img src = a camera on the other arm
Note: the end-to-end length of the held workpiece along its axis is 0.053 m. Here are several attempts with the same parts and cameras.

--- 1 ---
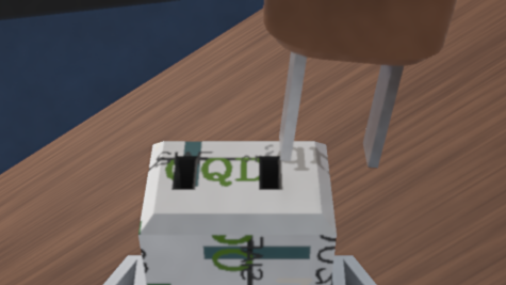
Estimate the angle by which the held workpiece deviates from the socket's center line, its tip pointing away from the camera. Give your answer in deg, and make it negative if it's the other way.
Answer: -3

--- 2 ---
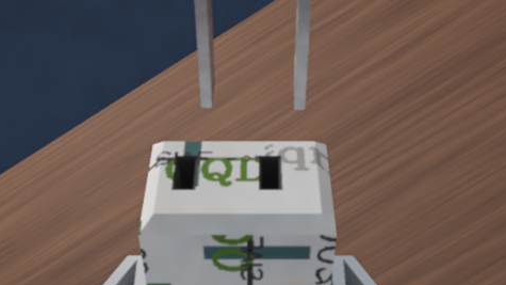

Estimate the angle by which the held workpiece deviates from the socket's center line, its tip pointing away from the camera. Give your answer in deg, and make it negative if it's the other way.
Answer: 0

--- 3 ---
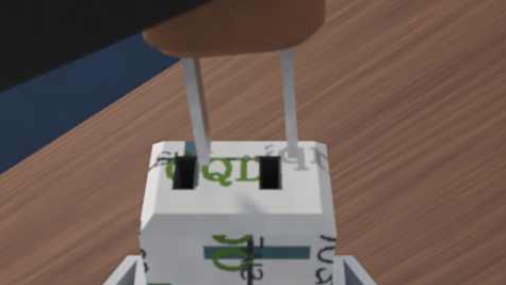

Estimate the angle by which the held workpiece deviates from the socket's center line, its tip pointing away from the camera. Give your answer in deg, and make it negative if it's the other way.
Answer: -4

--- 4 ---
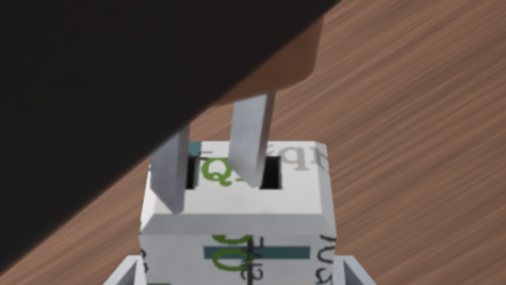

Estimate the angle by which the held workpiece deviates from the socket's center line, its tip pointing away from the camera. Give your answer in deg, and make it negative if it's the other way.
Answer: -2
